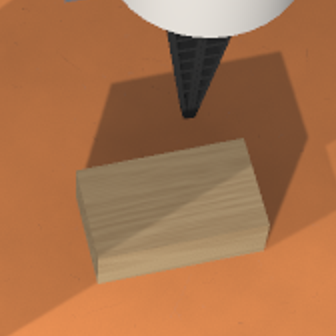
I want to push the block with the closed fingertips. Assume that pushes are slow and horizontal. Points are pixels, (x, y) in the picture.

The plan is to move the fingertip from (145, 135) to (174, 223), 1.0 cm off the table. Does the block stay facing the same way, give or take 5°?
Yes.
